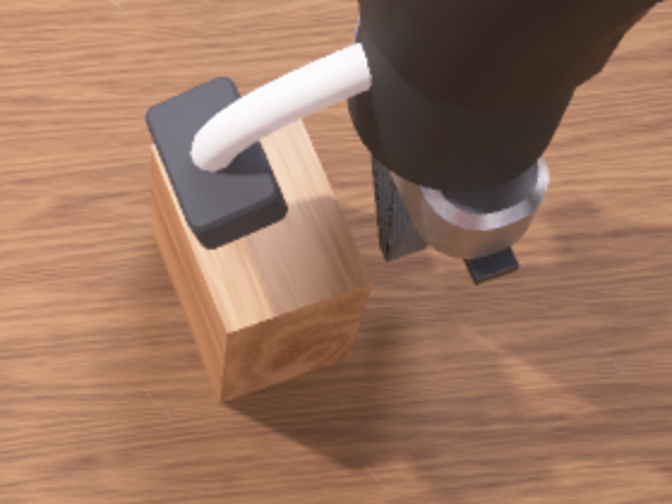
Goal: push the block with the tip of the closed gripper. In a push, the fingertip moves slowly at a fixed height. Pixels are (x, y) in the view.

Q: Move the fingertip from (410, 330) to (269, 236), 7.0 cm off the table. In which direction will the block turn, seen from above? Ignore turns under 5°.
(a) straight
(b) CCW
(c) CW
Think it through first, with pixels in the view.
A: In the view, it goes mostly left.
The center of mass is at (254, 255). Projected to the push's height, it's at (257, 227).
The push's line passes through the center of mass.
Pushing left, through the center of mass, slides it with almost no turn.
Answer: a
